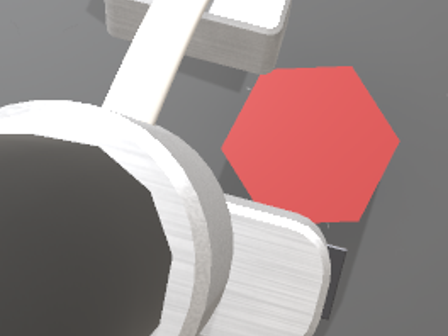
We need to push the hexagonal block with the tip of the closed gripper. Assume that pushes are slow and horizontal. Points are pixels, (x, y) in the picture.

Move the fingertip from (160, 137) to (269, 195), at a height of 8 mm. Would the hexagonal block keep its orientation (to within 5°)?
No.
